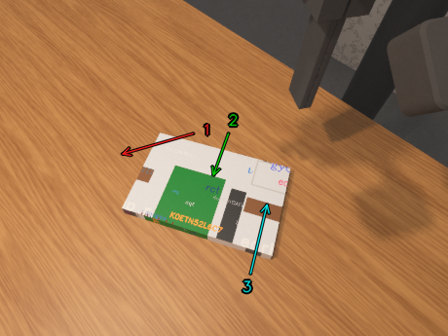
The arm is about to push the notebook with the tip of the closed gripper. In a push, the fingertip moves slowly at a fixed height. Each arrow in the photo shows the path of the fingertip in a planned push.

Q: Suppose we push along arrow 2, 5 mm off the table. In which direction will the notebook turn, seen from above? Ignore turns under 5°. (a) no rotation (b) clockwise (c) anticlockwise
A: a
